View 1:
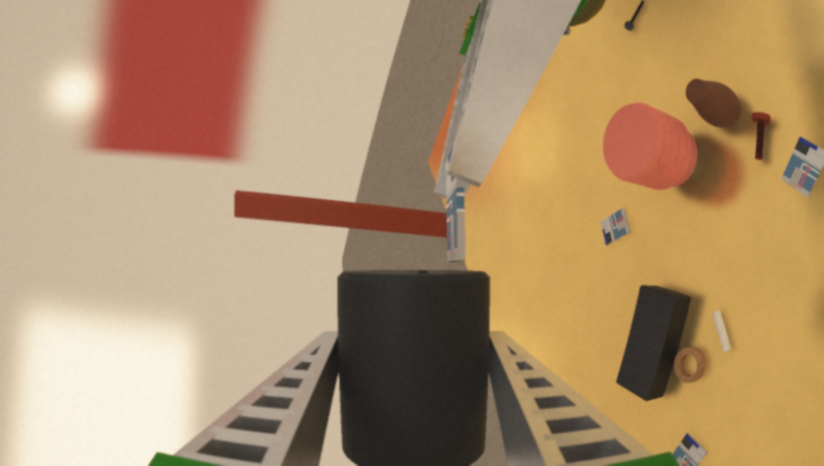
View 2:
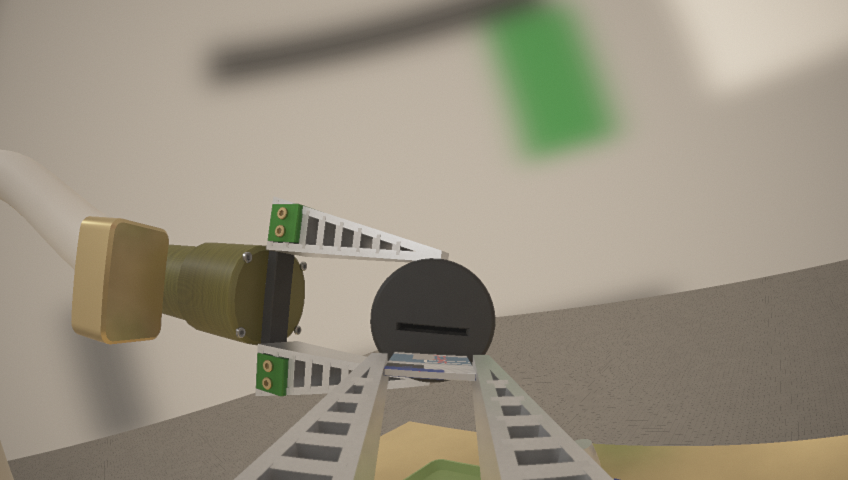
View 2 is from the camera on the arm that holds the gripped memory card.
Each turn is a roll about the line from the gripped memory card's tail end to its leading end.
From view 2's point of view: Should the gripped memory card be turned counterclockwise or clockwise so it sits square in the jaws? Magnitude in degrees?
2° counterclockwise
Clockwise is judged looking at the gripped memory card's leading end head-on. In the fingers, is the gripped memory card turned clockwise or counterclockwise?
counterclockwise
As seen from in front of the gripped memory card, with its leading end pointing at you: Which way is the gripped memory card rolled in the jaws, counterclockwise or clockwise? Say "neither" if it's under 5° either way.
neither
